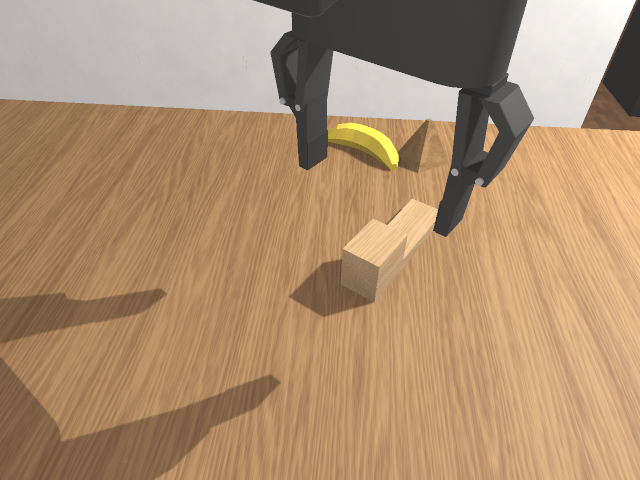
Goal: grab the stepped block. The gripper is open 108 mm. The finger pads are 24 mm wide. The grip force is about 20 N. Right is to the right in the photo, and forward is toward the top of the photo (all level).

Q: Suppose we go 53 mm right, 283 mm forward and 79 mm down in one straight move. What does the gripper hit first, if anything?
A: The wooden pyramid
